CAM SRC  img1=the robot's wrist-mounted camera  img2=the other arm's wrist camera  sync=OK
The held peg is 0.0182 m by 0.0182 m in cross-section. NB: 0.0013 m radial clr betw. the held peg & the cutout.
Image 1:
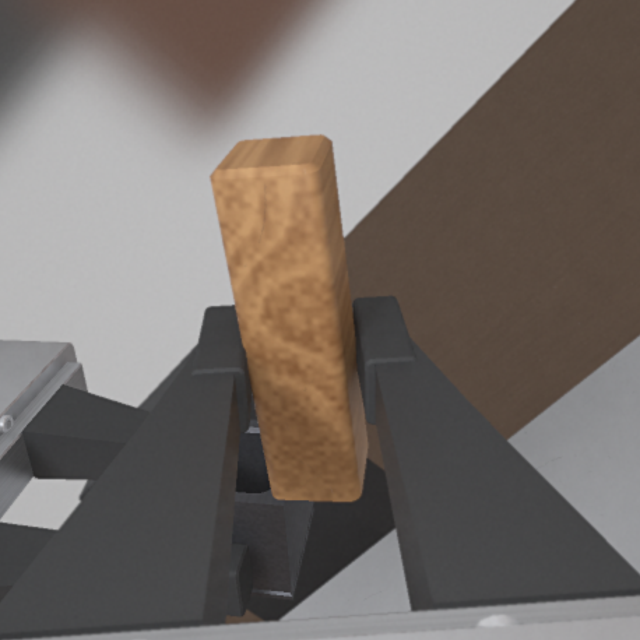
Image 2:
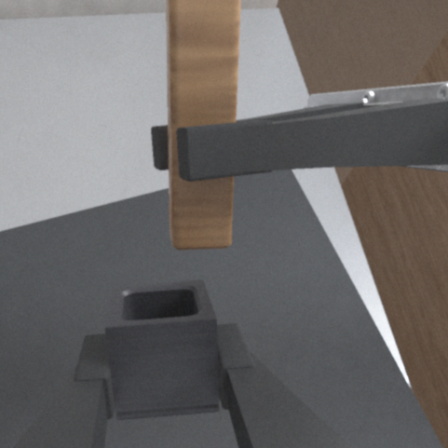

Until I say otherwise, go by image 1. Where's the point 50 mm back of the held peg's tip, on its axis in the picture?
(288, 256)
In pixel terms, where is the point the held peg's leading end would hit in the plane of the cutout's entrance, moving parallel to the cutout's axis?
(324, 509)
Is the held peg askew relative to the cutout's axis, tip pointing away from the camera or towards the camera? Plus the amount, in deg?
away, 2°
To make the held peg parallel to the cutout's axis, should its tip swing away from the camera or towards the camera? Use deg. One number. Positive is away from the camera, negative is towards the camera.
-2
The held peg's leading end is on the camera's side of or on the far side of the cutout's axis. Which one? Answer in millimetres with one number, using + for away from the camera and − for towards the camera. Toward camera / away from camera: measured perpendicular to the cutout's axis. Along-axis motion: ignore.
-20
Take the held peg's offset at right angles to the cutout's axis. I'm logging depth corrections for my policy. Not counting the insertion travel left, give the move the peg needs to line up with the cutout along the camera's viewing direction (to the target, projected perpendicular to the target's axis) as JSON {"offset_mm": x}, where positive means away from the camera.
{"offset_mm": 20}
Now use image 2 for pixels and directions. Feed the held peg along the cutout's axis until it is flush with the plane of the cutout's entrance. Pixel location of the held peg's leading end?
(200, 270)
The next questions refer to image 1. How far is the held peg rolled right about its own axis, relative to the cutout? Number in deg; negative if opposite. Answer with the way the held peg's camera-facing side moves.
0
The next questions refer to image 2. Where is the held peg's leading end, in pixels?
(199, 240)
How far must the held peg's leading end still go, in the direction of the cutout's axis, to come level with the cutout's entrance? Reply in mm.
10 mm
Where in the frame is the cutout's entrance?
(159, 301)
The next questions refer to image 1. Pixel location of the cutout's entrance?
(237, 457)
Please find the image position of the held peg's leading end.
(322, 471)
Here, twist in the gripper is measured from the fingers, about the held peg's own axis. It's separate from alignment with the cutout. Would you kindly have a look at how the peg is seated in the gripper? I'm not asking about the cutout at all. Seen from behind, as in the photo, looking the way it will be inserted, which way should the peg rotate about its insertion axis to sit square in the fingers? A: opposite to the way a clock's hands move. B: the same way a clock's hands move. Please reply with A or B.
A
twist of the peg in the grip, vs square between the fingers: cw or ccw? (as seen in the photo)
cw
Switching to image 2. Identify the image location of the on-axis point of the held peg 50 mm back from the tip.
(200, 69)
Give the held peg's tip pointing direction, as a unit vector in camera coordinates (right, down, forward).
[0.02, 0.91, 0.41]
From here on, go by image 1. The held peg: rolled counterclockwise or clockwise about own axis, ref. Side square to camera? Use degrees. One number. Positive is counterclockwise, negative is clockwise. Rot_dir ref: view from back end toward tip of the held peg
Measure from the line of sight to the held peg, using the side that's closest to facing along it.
-15
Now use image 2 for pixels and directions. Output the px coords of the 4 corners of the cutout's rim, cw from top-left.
(123, 290), (192, 285), (199, 313), (120, 319)
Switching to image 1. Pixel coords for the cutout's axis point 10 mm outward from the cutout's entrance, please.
(233, 422)
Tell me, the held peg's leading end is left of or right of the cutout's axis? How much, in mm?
right, 18 mm
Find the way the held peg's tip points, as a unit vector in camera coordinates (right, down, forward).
[0.12, 0.90, 0.41]
